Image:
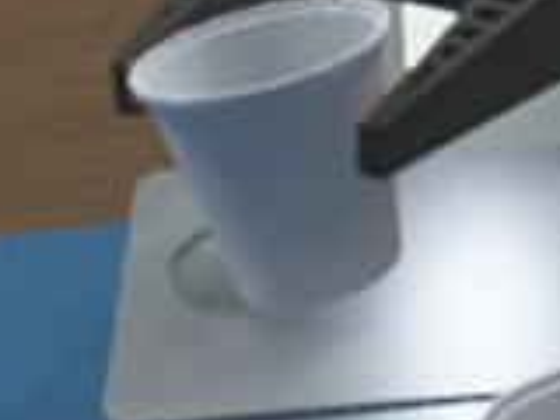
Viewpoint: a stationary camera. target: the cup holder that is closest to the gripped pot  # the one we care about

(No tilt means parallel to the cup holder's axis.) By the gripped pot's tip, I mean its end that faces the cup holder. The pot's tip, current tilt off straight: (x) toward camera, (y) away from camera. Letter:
x

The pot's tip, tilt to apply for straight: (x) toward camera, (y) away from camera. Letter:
y

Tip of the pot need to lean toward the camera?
No

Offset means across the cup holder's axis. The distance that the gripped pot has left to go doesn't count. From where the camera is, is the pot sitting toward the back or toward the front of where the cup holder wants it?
front

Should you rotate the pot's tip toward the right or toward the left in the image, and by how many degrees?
Toward the left, 10°

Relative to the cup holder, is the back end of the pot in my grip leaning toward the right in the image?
No

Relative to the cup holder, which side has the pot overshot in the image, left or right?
Right

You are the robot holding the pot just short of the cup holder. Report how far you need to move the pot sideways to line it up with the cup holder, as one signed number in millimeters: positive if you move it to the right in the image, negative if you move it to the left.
-13 mm

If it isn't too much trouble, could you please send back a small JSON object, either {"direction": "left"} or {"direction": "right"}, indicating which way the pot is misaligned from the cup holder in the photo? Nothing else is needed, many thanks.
{"direction": "right"}
